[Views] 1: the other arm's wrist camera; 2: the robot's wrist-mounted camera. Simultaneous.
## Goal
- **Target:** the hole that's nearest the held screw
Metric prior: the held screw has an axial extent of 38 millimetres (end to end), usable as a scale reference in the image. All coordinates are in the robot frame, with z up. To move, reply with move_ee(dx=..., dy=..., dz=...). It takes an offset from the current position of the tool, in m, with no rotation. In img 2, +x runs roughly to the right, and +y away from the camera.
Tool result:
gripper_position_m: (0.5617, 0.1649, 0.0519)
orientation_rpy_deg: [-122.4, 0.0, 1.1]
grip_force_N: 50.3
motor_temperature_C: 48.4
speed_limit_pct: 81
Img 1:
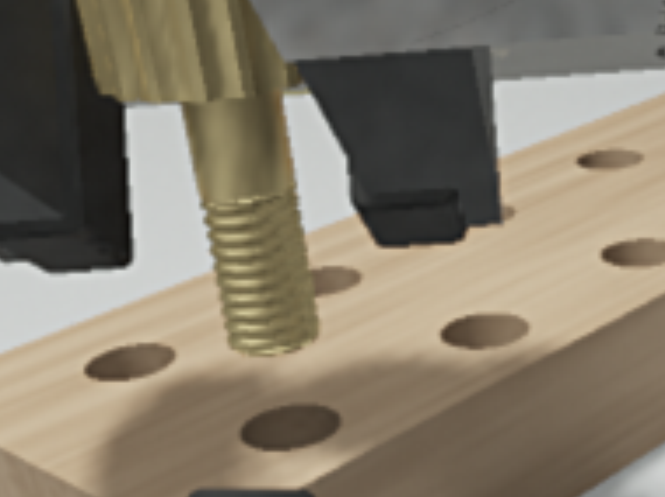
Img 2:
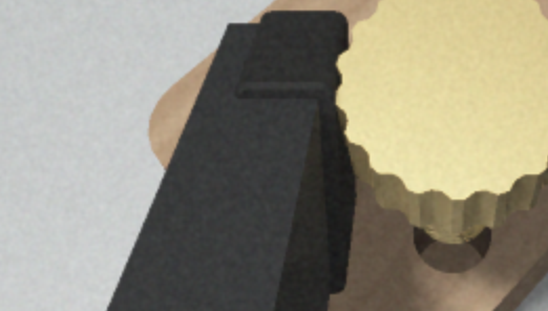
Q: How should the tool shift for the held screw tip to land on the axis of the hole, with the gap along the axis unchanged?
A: move_ee(dx=0.0000, dy=-0.0002, dz=0.0000)
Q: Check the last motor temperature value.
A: 48.4 C
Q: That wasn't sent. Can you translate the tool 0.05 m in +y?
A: move_ee(dx=0.0000, dy=0.0500, dz=0.0000)
